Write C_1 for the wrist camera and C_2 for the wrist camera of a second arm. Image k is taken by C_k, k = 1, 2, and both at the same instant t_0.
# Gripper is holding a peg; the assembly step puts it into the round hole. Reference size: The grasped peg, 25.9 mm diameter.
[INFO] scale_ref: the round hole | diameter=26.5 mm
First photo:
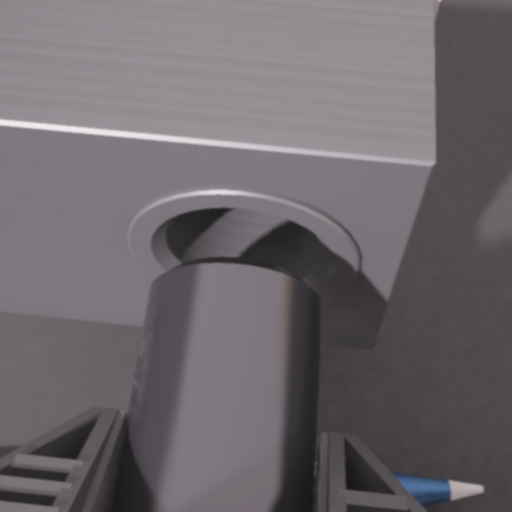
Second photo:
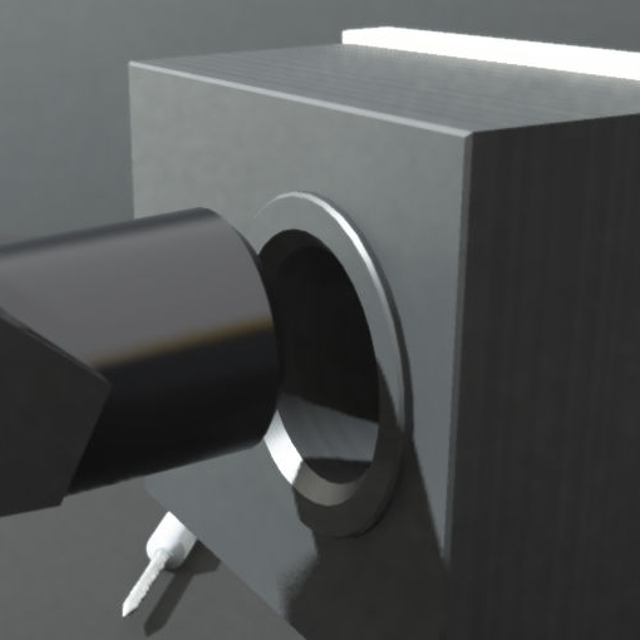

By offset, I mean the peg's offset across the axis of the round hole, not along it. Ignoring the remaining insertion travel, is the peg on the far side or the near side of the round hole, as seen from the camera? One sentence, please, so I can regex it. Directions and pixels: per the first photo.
It is on the near side.

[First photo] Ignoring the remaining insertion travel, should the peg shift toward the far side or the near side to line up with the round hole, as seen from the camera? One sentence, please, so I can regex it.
It should shift toward the far side.

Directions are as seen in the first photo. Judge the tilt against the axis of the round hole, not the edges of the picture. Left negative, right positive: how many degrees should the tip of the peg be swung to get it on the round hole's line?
2°

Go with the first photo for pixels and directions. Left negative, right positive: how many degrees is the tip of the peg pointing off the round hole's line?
-2°

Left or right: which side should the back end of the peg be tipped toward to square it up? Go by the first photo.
Left

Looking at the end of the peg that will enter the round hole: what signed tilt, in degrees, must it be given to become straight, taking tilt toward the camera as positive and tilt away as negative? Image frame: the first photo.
-3°

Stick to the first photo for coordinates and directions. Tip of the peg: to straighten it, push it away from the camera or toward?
Away
